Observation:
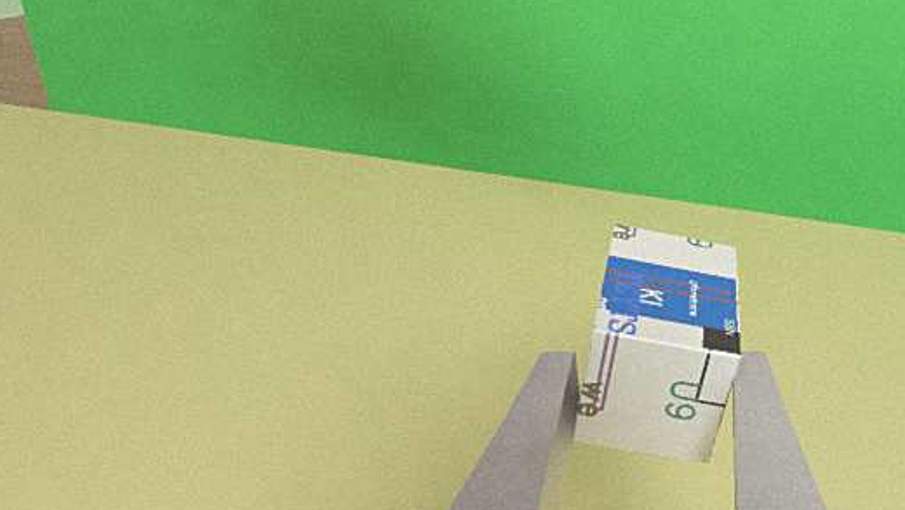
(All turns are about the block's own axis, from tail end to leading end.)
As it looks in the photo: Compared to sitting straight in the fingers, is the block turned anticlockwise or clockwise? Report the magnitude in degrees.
Clockwise, 13°
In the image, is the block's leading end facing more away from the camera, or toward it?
Away
